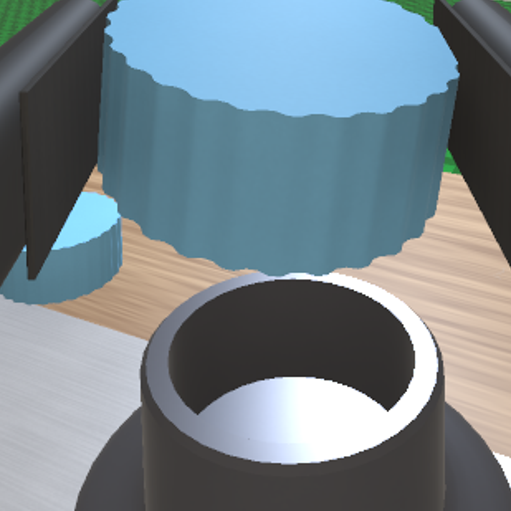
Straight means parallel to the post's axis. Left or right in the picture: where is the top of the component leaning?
Right

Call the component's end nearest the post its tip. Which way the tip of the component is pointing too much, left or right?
It points too much to the left.

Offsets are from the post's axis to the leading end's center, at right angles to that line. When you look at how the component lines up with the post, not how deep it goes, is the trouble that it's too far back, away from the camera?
Yes

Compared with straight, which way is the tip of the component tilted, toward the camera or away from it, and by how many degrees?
Away from the camera, 9°

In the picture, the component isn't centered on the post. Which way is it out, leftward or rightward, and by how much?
Leftward, 3 mm

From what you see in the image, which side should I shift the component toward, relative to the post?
The right

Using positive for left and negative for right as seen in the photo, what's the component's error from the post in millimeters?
+3 mm
